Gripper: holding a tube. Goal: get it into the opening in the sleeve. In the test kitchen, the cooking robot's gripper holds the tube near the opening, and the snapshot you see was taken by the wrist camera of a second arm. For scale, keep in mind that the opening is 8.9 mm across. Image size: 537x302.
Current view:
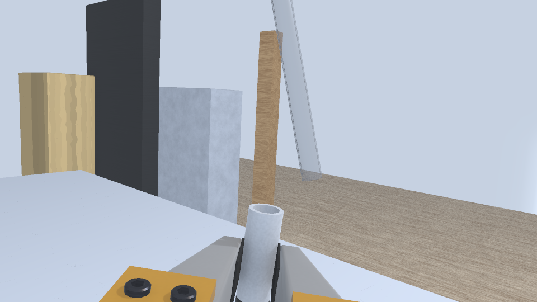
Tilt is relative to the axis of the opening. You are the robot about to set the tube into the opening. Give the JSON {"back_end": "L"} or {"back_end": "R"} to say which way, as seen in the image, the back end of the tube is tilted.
{"back_end": "L"}
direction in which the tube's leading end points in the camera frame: [0.17, 0.98, 0.04]
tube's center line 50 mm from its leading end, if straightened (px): (339, 15)
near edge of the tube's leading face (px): (312, 180)

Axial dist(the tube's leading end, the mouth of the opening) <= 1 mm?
no
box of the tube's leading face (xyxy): [302, 176, 322, 180]
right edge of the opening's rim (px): (279, 211)
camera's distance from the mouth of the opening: 13.2 cm
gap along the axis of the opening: 13.0 mm

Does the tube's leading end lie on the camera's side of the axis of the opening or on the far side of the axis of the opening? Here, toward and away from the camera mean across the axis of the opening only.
camera's side

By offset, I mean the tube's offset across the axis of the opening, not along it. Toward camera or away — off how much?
2.6 mm toward the camera.

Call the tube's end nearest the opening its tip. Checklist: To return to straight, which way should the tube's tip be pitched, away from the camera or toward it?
The tip should be pitched 5° away from the camera.
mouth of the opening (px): (266, 208)
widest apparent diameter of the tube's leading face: 20 px
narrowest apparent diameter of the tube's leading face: 3 px
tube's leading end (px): (312, 178)
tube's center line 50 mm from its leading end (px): (285, 20)
